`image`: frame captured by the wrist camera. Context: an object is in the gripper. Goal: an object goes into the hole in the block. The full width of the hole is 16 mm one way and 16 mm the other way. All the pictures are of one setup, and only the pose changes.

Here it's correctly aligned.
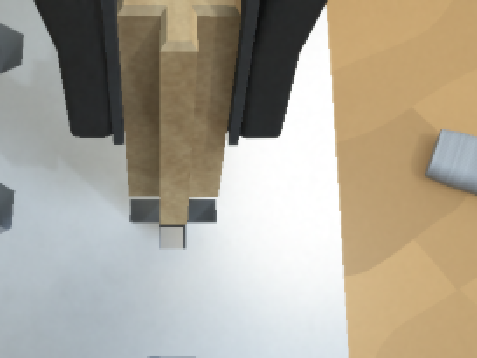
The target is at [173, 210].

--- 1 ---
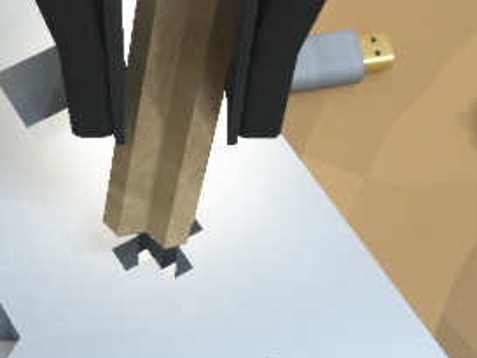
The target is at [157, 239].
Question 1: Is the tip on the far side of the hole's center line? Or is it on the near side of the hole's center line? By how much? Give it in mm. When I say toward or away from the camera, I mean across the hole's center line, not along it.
Near side, 1 mm
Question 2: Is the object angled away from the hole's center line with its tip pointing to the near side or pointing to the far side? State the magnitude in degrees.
Near side, 32°
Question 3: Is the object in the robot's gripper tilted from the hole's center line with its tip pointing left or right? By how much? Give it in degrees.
Left, 9°

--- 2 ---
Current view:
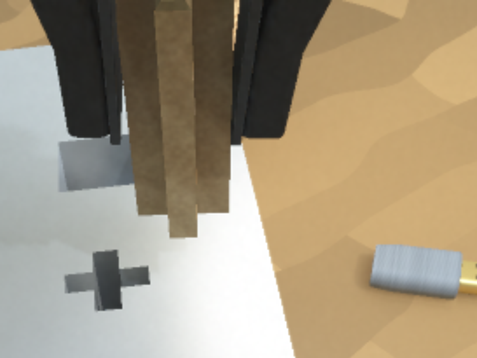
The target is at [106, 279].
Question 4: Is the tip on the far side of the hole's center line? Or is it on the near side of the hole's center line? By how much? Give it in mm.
Far side, 1 mm
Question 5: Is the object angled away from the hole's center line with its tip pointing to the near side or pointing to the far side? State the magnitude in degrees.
Far side, 6°
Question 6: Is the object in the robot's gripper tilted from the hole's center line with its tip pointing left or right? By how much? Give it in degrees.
0°

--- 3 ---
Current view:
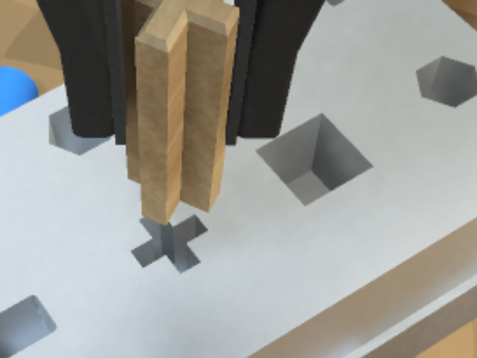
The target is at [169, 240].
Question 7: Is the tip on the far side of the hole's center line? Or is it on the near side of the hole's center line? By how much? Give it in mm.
Near side, 5 mm
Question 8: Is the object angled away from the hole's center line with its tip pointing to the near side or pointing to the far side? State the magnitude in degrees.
Far side, 5°
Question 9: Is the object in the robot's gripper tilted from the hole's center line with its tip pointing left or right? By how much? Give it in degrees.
Left, 3°

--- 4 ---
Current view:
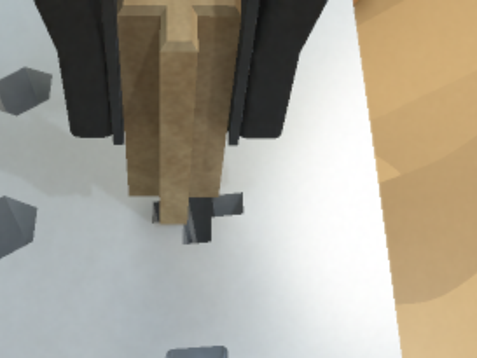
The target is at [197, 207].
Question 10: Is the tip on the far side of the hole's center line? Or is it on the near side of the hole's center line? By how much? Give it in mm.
Far side, 4 mm
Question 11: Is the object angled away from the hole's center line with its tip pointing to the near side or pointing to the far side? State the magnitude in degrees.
Far side, 12°
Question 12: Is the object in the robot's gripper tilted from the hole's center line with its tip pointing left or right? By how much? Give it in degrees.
Left, 8°

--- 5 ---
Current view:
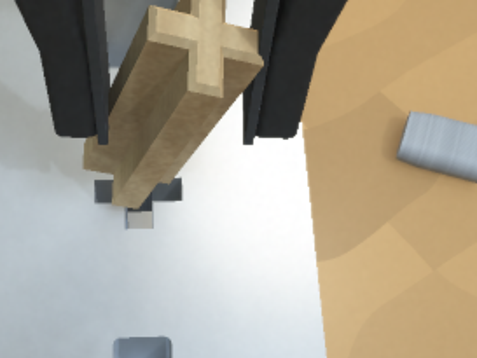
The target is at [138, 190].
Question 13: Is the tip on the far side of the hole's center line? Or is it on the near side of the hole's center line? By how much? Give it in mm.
Far side, 2 mm
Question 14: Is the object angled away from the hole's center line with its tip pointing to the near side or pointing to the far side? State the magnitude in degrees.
Far side, 14°
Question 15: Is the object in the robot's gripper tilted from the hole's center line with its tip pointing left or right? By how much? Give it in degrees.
Left, 16°

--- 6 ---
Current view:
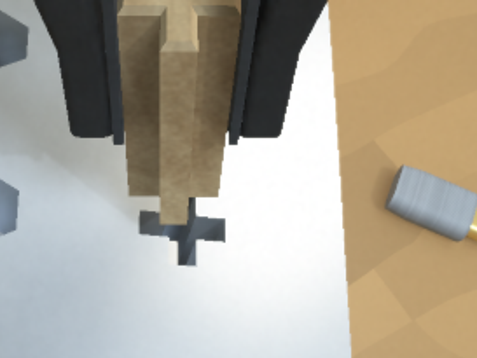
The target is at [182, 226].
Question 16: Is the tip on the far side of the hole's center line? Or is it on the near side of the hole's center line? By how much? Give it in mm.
Far side, 3 mm
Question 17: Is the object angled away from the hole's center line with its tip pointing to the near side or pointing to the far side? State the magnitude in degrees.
Far side, 3°
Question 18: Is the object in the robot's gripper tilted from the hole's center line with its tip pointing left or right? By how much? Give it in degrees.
Right, 9°

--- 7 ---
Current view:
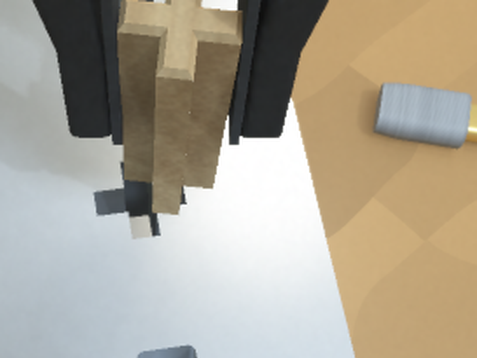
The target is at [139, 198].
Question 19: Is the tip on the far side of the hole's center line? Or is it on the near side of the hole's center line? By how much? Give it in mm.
Far side, 4 mm
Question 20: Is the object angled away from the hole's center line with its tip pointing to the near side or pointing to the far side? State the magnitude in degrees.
Far side, 8°
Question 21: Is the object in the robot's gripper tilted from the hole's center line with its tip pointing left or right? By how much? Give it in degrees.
Left, 1°
